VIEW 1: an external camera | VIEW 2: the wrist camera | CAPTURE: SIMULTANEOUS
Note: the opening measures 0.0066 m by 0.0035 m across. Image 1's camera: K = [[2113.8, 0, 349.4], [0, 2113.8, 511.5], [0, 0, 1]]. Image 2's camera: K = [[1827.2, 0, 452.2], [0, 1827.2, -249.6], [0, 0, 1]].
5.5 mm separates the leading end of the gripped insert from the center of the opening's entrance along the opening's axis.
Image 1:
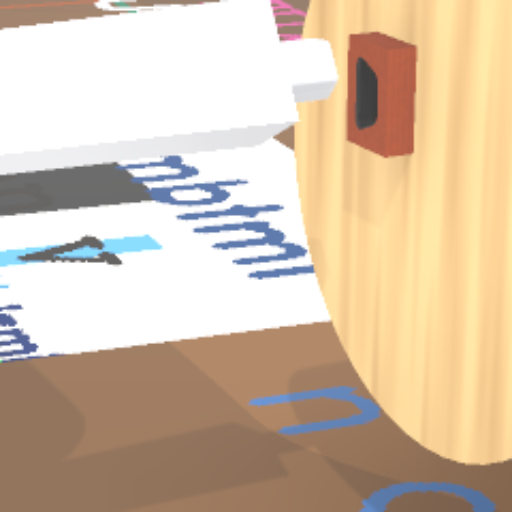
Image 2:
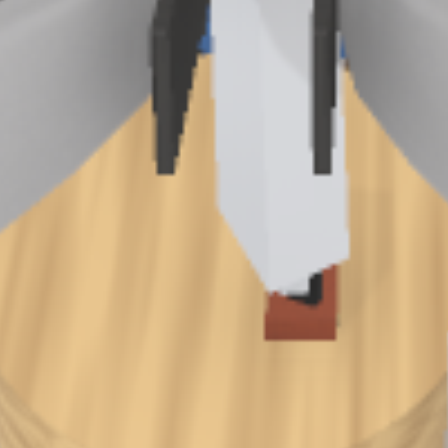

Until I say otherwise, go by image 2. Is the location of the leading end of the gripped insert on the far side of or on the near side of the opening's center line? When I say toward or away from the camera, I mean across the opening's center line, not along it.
near side

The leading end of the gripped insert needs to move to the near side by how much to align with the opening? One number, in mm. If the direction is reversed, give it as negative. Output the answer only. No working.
-3.9

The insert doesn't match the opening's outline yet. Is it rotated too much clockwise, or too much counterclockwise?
It's rotated too much counterclockwise.

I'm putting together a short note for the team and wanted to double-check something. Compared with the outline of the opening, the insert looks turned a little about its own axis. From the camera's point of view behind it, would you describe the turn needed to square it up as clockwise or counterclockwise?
Clockwise

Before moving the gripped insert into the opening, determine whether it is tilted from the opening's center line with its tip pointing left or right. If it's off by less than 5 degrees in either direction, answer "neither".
neither

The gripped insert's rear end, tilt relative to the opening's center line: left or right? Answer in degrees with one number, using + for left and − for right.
1

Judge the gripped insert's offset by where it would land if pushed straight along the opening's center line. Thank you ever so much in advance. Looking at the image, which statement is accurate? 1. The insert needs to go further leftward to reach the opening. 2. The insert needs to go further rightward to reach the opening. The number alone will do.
2

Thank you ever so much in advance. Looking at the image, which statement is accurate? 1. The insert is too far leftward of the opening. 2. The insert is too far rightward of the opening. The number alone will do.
1
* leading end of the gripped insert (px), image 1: (327, 64)
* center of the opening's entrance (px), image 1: (366, 96)
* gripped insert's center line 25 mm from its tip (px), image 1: (83, 93)
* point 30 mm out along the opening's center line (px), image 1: (78, 131)
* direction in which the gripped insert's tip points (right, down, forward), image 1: [0.85, -0.21, 0.49]
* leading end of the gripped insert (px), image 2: (284, 276)
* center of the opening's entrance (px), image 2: (302, 277)
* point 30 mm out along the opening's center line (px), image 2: (305, 77)
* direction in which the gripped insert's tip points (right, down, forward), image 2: [-0.03, 0.80, 0.61]
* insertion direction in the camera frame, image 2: [-0.06, 0.80, 0.60]
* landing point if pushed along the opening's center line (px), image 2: (284, 309)
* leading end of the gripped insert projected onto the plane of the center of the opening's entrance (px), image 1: (377, 58)

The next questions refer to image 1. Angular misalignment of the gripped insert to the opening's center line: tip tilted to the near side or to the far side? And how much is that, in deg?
far side, 1 degree

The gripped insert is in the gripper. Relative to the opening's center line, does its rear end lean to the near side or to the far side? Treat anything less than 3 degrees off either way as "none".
none
